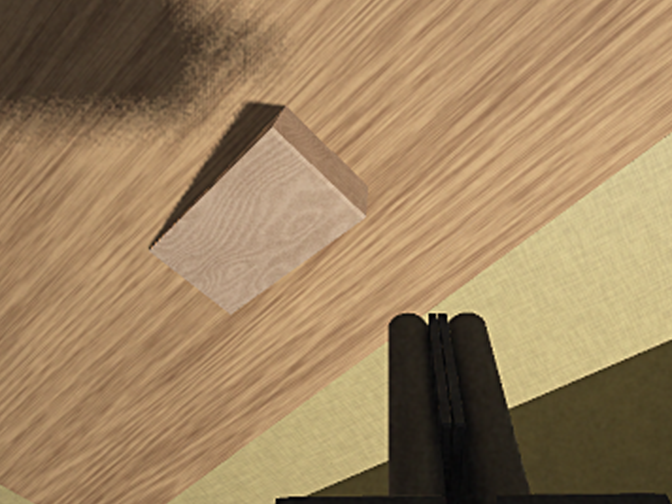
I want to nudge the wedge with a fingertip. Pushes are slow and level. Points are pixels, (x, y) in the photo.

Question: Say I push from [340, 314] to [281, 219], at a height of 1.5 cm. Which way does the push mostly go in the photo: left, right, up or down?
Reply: up

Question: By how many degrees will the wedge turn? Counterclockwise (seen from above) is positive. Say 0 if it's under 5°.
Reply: 0
